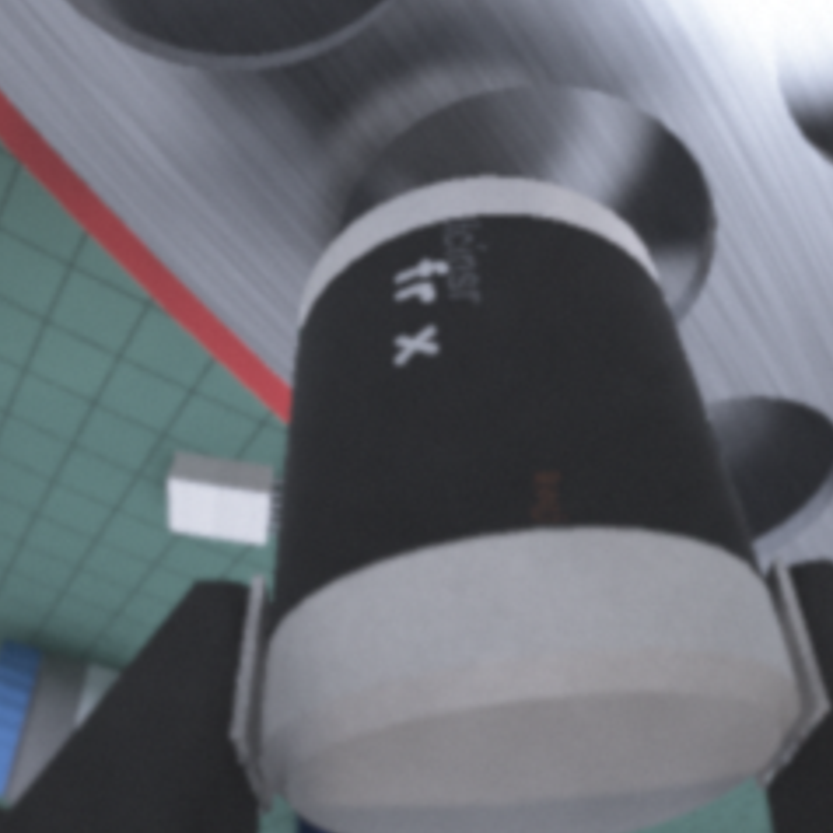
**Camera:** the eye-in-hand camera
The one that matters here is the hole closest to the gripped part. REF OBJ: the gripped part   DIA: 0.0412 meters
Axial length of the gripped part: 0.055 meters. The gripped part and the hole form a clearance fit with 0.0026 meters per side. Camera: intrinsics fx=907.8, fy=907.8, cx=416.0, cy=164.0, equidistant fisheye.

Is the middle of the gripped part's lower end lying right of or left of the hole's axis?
Left
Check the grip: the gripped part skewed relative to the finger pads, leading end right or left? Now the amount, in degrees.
Left, 2°
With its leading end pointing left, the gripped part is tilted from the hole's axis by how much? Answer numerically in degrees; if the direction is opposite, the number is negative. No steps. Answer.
1
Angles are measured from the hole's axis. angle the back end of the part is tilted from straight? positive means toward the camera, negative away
-2°
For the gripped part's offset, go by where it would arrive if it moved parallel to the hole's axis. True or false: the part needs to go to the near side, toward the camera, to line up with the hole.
True
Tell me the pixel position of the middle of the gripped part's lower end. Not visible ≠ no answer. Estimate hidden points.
(480, 318)
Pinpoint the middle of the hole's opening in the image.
(530, 260)
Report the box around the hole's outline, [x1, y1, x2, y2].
[337, 85, 716, 397]
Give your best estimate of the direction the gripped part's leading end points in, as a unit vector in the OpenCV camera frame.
[-0.03, -0.53, 0.85]
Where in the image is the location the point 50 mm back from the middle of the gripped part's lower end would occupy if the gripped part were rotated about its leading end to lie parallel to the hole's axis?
(513, 727)
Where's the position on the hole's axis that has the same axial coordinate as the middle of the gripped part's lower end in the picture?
(537, 298)
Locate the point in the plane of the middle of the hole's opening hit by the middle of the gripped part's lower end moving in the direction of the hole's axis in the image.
(477, 279)
